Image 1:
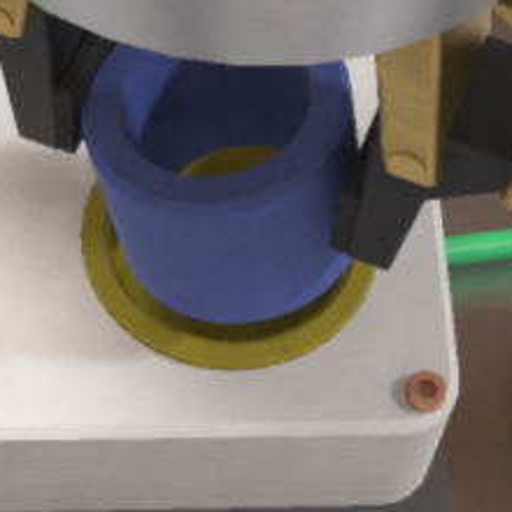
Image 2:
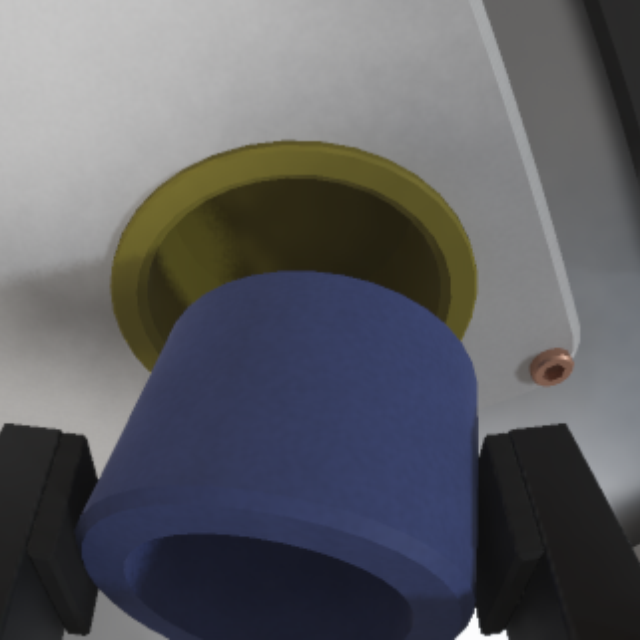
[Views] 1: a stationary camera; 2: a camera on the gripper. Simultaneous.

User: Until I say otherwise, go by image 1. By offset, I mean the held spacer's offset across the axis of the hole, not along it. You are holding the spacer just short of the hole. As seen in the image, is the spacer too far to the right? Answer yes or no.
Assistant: Yes
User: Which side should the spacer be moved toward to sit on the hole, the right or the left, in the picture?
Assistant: left
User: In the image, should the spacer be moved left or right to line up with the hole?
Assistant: Left
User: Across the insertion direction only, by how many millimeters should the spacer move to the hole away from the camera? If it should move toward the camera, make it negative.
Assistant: +3.8 mm
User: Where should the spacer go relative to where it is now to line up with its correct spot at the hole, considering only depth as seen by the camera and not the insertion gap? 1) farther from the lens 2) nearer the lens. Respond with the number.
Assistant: 1
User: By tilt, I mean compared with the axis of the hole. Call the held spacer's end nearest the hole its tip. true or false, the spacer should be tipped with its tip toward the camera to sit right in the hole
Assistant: false
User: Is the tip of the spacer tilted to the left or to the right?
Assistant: The tip is tilted to the right.
